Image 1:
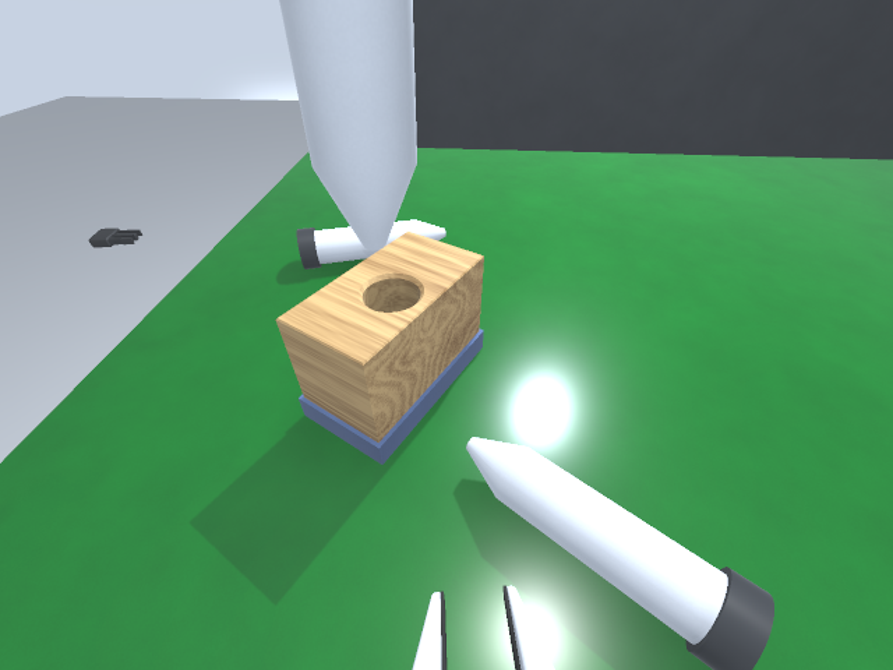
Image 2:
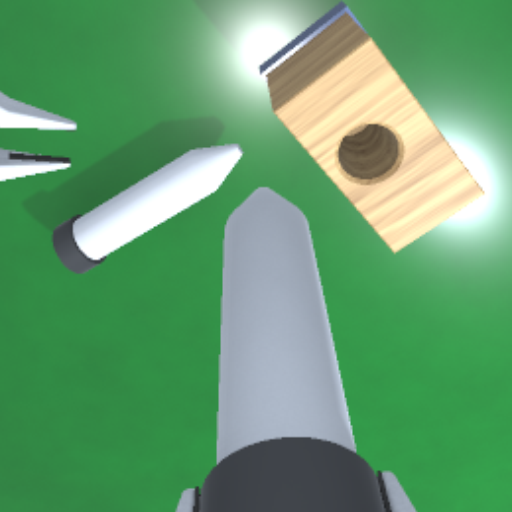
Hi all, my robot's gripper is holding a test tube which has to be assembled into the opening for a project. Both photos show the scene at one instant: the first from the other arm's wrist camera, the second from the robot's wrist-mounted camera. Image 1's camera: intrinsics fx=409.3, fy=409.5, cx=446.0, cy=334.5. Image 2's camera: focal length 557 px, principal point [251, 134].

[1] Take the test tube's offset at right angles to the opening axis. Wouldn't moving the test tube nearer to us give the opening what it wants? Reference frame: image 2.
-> No
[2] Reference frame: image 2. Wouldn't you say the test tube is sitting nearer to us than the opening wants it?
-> Yes
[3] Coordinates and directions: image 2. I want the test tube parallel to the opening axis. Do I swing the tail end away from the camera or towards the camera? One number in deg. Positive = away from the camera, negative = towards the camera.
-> -1.0
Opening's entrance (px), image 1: [391, 291]
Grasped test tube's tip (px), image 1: [374, 244]
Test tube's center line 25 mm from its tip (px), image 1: [365, 162]
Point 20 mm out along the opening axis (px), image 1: [387, 257]
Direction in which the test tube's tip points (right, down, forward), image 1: [-0.02, 0.74, 0.67]
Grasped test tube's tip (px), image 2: [263, 194]
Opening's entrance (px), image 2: [369, 153]
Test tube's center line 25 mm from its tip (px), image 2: [266, 233]
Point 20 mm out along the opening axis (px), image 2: [379, 173]
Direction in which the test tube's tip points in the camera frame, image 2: [-0.02, -0.41, 0.91]
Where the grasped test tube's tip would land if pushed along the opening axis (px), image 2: [256, 133]
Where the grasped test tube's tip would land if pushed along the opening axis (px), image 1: [391, 371]
